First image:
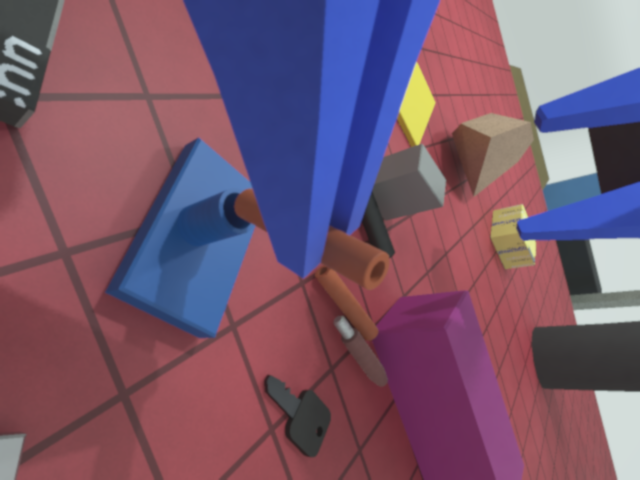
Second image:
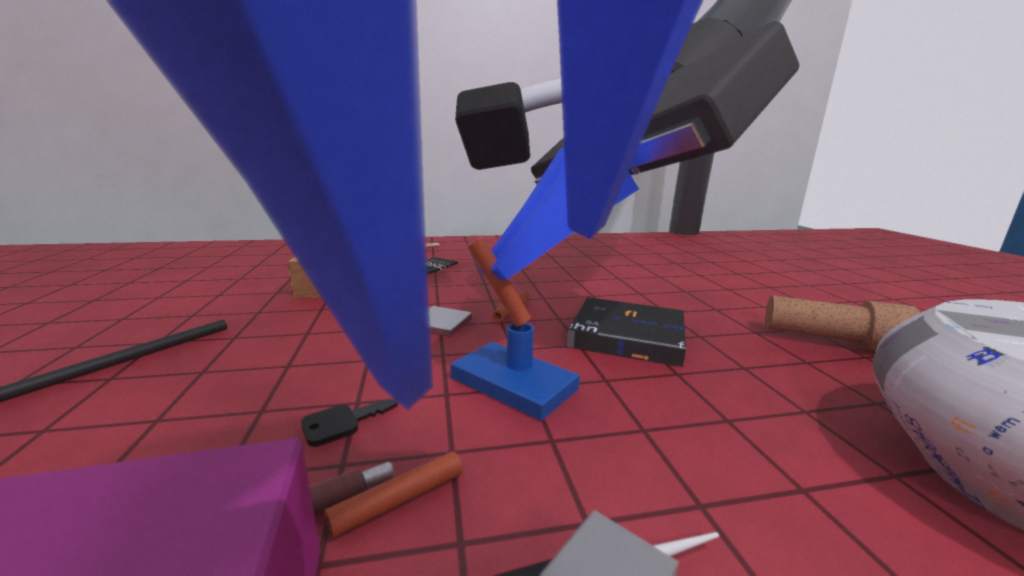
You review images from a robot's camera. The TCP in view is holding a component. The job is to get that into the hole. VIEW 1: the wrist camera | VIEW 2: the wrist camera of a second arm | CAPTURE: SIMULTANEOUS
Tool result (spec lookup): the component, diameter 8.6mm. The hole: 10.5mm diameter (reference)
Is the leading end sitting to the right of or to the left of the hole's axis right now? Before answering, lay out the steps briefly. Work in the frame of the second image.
Leading end at (523, 321), hole at (520, 327)
Gap along the axis ≈ 3.7 mm
Pushed straight in, it lands at (523, 328)
Its miss has a component of 2.5 px right
Scale that way ≈ 2.04 px/mm
Offset = 2.5 / 2.04 = 1.2 mm
Answer: Right
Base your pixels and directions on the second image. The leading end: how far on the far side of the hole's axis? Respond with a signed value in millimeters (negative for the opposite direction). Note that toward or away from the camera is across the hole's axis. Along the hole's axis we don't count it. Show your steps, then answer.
The second image: leading end at (523, 321), hole at (520, 327)
The first image: leading end at (247, 203), hole at (238, 210)
Let g be the gap along the axis, d the offset away from the second image's camera, and s the offset to the right in the second image
s ≈ 1.2 mm
In the second image it looks 3.1 mm out along the axis: 0.91 g + 0.41 d = 3.1
In the first image it looks 3.1 mm out along the axis: 0.67 g - 0.72 d + 0.18 s = 3.1
Solving: g = 3.7 mm, d = -0.6 mm
Answer: -0.6
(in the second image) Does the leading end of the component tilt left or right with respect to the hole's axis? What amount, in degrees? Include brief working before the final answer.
Leading end at (523, 321)
30 mm back along its center line: (491, 268)
If it were straight, that would be at (525, 261)
The difference has a component of 33.8 px left
At about 2.14 px/mm, that's 33.8 / 2.14 = 15.8 mm
Its back end leans asin(15.8 / 30) = 32° that way, so its leading end points right
Answer: 32° right
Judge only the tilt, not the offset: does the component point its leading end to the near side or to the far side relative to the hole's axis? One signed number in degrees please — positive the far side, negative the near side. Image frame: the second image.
-5
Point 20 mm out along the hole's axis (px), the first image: (290, 192)
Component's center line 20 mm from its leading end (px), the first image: (296, 229)
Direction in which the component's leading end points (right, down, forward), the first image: [-0.70, -0.37, 0.61]
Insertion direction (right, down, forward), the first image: [-0.77, 0.18, 0.61]
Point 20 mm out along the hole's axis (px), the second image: (521, 289)
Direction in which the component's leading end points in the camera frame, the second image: [0.50, 0.84, 0.20]
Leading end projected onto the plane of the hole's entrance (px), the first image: (239, 206)
